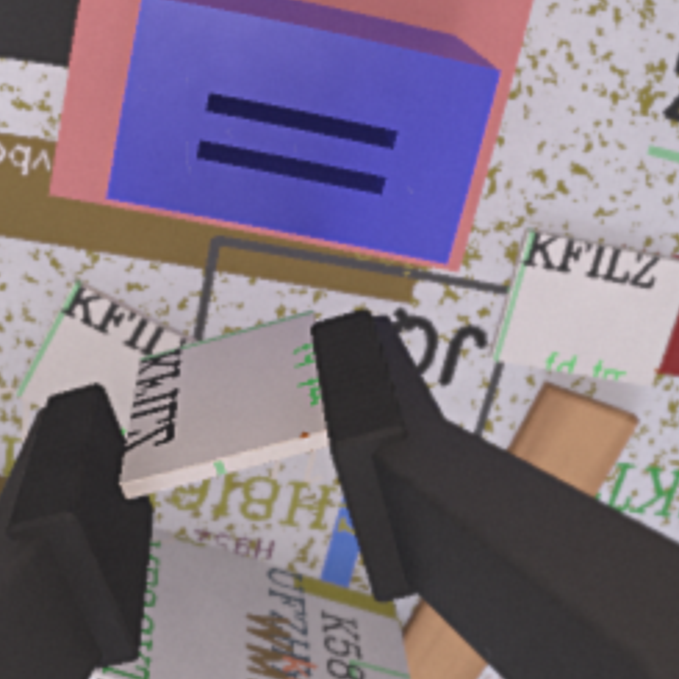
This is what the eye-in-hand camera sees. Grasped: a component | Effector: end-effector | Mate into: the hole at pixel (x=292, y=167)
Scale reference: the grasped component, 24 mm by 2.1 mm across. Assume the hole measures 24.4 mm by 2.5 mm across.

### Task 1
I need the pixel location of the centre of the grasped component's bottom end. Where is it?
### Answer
(228, 339)
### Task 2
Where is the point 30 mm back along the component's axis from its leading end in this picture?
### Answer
(228, 456)
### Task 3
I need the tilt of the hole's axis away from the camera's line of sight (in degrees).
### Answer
16°
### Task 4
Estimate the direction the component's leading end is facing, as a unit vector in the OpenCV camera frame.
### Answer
[0.00, -0.40, 0.91]
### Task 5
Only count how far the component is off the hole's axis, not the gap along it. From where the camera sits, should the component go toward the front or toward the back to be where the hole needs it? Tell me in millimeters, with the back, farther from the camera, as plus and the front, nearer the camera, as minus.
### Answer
-22.5 mm
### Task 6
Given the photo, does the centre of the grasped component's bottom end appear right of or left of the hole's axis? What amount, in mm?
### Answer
Left, 10.0 mm
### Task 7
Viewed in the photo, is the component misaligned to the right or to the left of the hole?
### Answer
Left
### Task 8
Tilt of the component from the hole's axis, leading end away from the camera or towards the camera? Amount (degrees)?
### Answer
0°
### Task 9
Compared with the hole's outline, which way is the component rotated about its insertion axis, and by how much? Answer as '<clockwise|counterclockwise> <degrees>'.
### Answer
counterclockwise 28
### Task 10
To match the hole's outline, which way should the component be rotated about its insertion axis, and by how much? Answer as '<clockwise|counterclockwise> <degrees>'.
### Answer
clockwise 28
